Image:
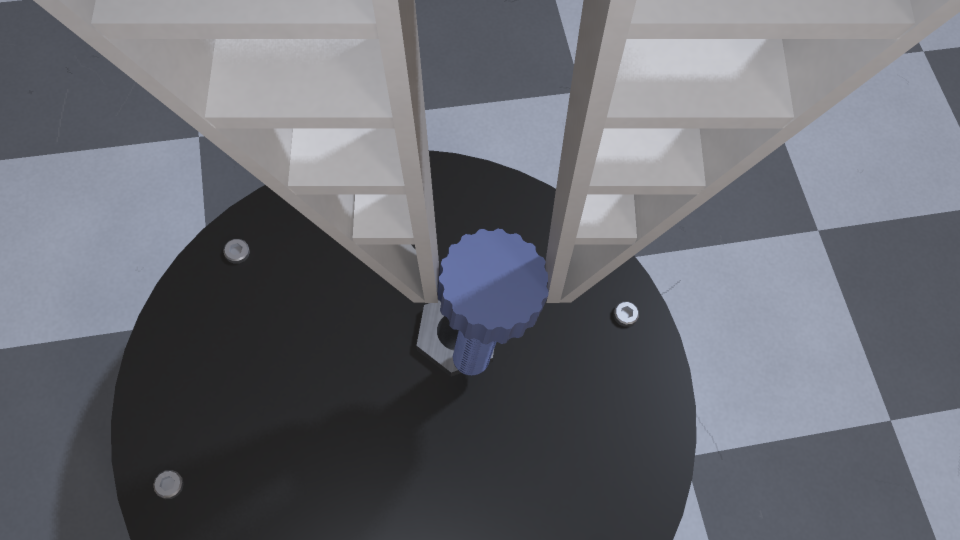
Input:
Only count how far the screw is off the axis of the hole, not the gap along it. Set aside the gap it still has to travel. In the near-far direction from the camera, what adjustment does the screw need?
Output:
Move it farther from the camera.

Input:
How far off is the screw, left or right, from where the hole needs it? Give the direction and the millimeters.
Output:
3 mm right

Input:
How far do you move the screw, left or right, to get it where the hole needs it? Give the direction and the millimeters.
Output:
3 mm left

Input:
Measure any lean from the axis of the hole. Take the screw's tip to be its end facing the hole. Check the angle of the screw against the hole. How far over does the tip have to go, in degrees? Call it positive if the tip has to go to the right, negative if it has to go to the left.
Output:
+2°
